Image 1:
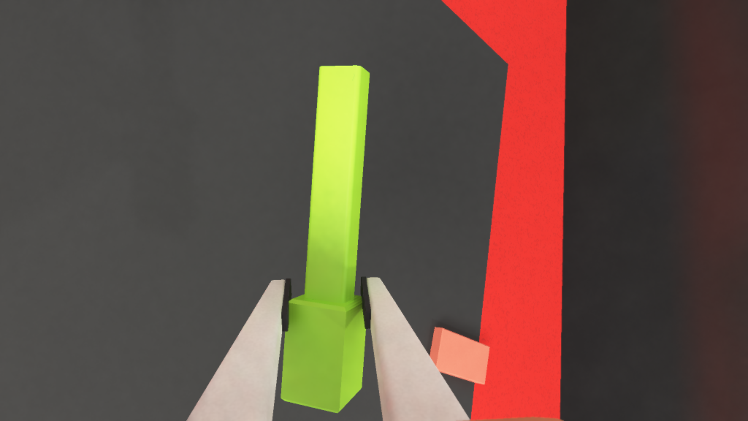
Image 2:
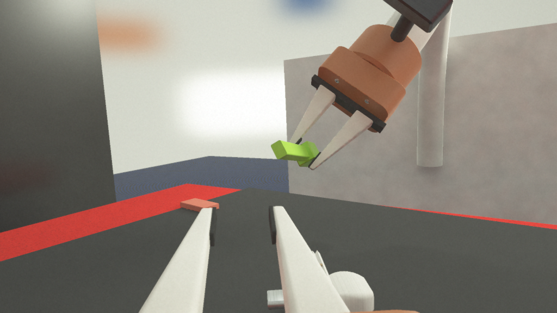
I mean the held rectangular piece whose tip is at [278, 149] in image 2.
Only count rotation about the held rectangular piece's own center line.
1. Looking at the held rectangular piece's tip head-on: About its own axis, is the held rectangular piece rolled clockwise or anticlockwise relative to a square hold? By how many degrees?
Clockwise, 24.3°
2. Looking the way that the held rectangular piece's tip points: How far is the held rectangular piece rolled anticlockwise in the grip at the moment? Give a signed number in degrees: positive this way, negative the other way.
24.3
